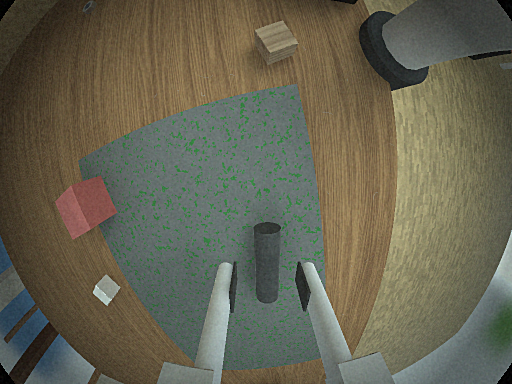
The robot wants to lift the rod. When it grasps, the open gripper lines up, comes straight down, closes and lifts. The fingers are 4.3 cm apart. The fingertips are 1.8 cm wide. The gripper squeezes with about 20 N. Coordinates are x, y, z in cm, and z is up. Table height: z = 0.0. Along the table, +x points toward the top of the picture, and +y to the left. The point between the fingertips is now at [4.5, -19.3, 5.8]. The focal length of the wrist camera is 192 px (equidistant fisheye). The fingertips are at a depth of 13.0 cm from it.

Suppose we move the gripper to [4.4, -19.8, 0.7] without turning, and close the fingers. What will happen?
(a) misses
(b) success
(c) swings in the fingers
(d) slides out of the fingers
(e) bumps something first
b

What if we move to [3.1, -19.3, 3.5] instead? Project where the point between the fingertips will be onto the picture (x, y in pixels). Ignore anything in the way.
[265, 267]

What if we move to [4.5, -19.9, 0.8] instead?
[270, 238]
